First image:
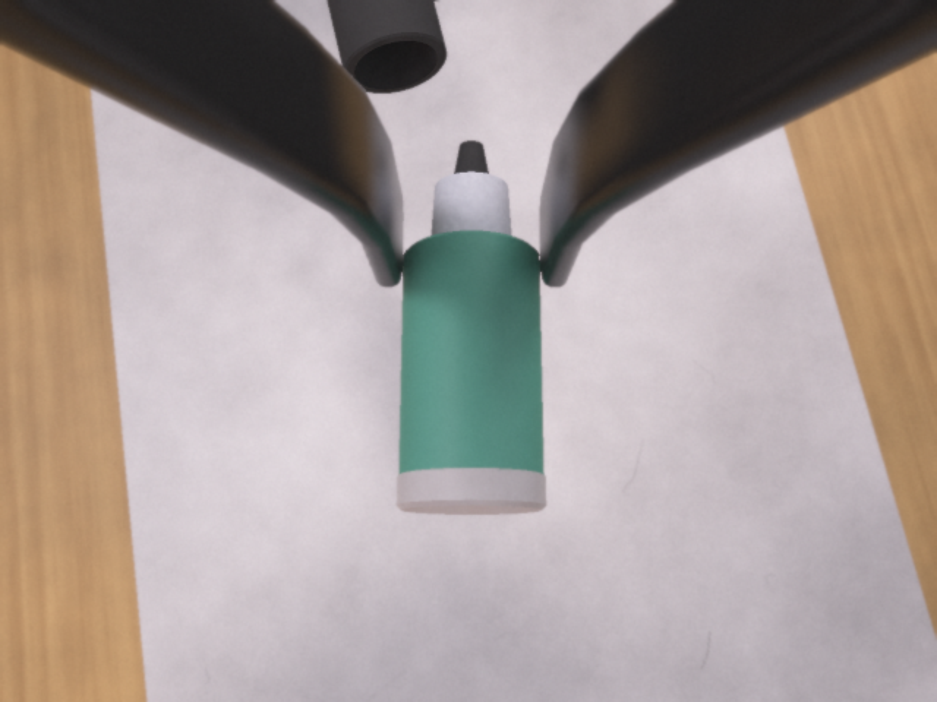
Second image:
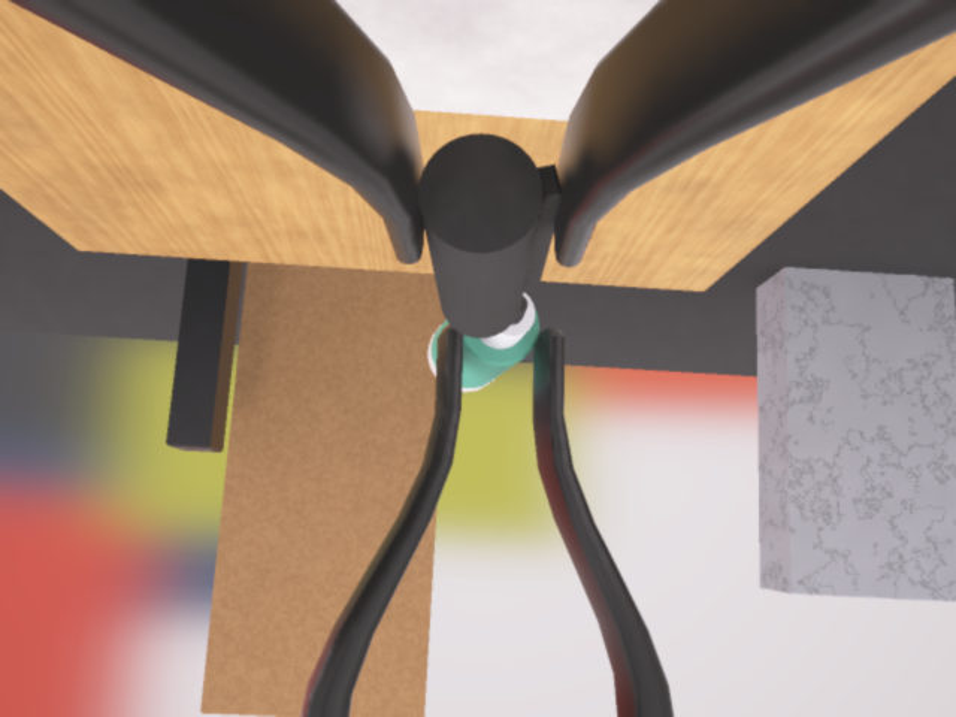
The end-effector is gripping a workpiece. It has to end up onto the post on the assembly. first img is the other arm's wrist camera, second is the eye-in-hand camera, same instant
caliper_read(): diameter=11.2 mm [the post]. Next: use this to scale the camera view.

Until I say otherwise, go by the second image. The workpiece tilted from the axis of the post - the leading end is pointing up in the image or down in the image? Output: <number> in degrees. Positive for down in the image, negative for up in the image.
-3
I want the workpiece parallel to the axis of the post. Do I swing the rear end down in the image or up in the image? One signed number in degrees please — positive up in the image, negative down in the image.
3
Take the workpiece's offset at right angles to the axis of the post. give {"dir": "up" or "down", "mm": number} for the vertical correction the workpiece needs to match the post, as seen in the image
{"dir": "up", "mm": 2.7}
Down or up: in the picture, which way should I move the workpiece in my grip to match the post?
up
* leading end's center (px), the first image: (396, 66)
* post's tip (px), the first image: (471, 146)
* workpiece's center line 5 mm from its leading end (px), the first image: (388, 34)
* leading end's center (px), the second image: (480, 298)
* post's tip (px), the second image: (520, 303)
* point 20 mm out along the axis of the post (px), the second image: (552, 273)
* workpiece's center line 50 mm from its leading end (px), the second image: (480, 204)
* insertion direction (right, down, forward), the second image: [-0.23, 0.19, 0.95]
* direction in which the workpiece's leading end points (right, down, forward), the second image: [0.00, 0.15, 0.99]
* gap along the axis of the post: 10.6 mm
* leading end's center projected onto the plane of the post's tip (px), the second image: (467, 313)
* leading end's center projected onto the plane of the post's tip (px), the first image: (394, 135)
